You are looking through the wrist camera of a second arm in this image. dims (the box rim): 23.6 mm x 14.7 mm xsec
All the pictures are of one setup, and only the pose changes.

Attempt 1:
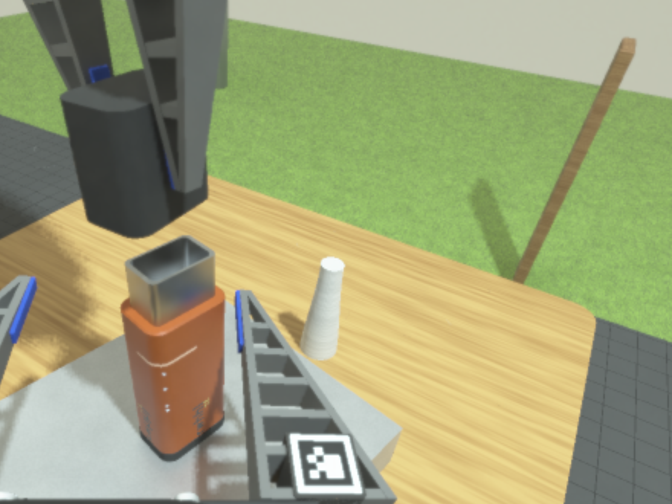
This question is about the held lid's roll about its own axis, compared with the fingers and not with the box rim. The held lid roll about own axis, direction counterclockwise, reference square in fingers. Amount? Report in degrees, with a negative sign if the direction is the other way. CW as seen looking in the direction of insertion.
12
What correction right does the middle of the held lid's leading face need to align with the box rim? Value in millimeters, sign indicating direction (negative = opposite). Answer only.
4.4
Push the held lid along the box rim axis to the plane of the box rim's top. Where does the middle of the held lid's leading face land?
[155, 265]

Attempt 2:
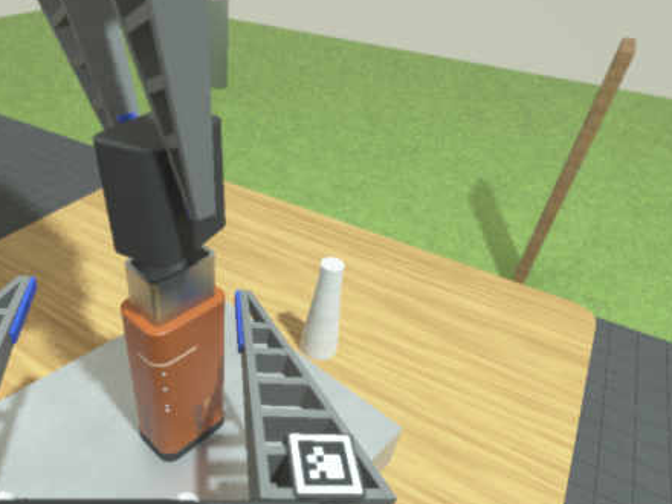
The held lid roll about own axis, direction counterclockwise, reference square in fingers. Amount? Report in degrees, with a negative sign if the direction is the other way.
29
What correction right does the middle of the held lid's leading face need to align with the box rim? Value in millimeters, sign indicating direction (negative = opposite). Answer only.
-0.9
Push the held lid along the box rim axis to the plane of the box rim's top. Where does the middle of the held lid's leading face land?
[173, 261]

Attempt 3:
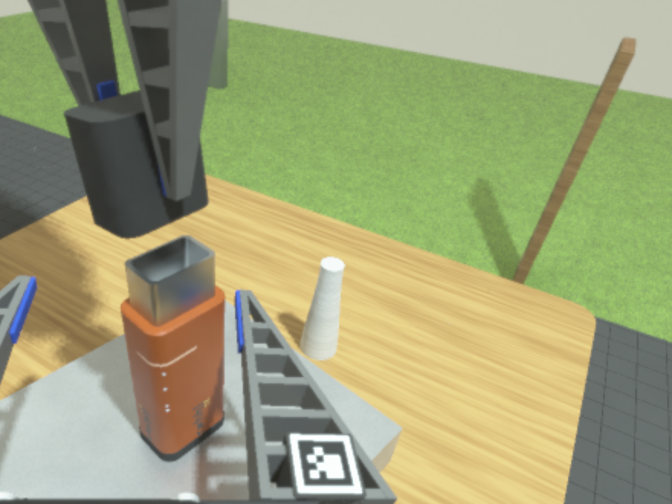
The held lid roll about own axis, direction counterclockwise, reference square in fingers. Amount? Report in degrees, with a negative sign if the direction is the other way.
0
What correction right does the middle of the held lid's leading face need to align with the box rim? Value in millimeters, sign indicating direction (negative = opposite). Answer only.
4.0
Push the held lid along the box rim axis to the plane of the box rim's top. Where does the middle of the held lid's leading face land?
[155, 247]

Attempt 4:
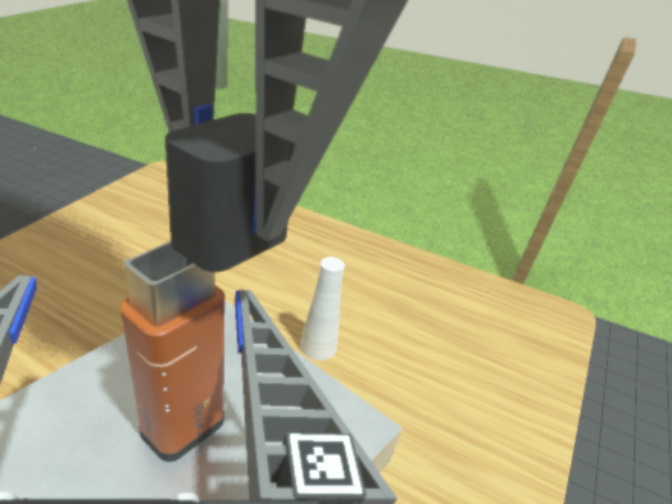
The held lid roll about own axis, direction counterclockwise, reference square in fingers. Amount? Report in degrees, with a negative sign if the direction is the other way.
0
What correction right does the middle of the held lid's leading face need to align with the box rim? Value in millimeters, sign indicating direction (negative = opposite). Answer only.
-16.8
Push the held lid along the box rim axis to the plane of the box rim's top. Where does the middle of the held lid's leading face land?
[229, 265]
